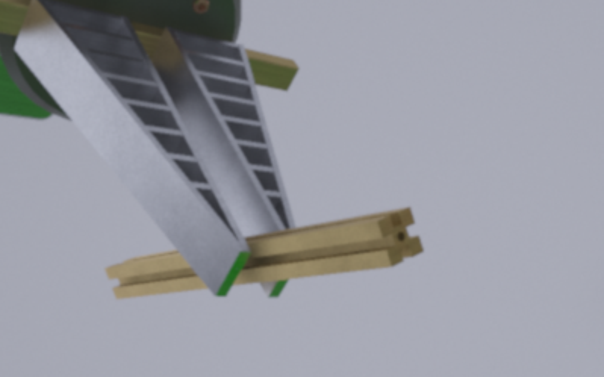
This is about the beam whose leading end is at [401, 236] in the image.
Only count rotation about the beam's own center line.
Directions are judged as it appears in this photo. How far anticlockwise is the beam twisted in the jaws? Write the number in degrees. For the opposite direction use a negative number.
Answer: 22
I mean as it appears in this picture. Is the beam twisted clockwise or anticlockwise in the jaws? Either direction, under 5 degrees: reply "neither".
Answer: anticlockwise
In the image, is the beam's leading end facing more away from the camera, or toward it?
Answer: toward
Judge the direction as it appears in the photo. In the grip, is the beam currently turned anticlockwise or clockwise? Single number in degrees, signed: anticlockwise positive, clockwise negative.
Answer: 22
